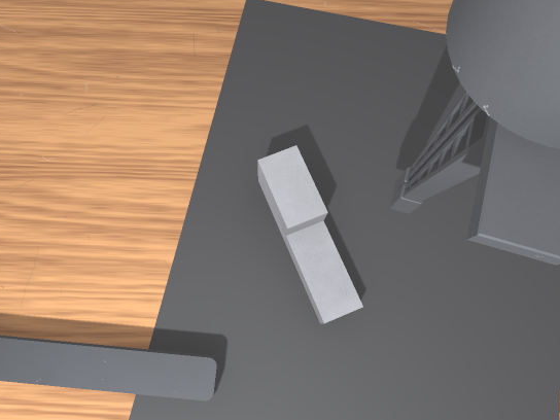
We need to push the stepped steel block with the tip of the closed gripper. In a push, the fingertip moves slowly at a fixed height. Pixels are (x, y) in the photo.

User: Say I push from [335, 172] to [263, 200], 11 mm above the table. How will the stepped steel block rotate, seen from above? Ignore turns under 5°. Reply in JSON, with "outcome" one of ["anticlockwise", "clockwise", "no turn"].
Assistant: {"outcome": "anticlockwise"}
